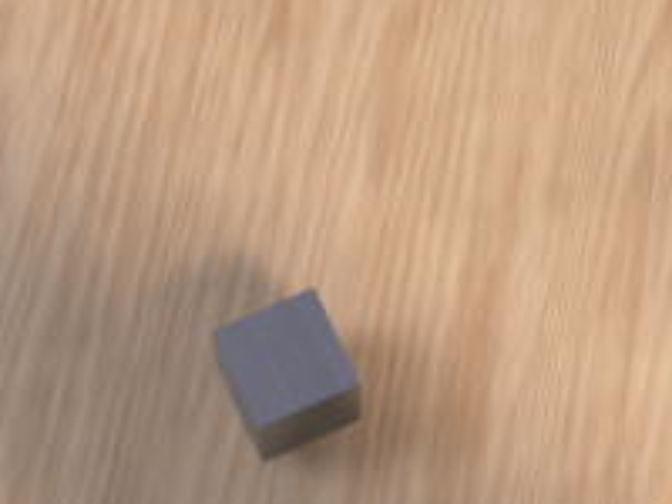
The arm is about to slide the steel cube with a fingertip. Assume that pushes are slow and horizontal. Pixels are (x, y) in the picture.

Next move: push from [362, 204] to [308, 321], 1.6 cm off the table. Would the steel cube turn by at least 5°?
No.
